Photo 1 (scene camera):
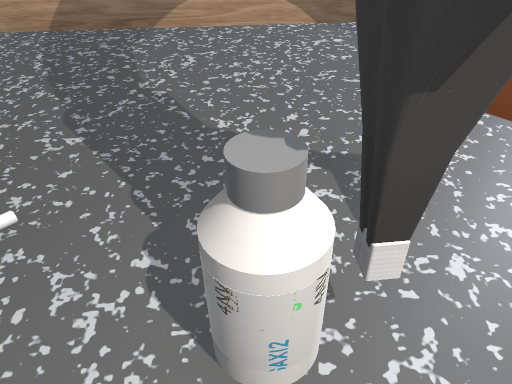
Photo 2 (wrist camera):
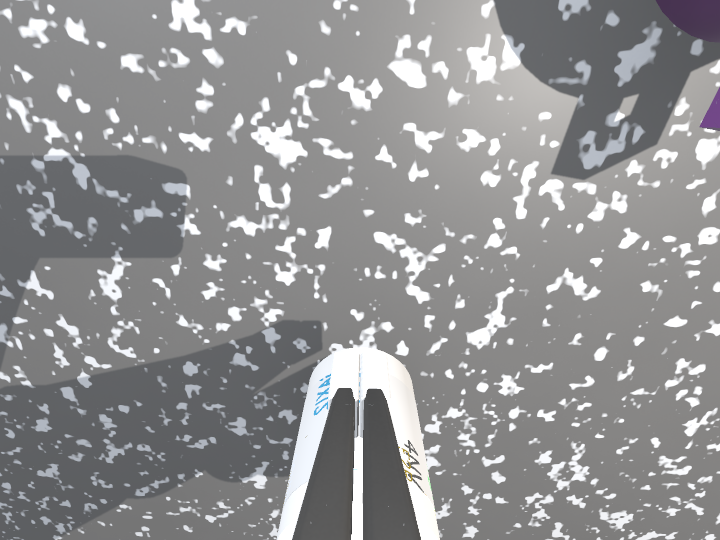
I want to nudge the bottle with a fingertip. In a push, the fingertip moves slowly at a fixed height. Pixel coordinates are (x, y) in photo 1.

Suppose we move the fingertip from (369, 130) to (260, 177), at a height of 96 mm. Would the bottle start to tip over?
Yes.
